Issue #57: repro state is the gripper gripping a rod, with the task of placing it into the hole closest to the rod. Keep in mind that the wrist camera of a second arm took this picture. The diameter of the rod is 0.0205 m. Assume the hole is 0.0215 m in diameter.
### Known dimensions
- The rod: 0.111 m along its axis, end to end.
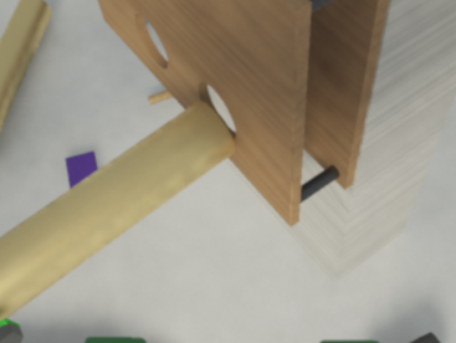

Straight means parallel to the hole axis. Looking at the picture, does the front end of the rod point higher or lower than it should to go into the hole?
higher
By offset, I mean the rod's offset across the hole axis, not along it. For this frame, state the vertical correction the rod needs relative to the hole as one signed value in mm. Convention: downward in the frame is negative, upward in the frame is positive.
+4.2 mm
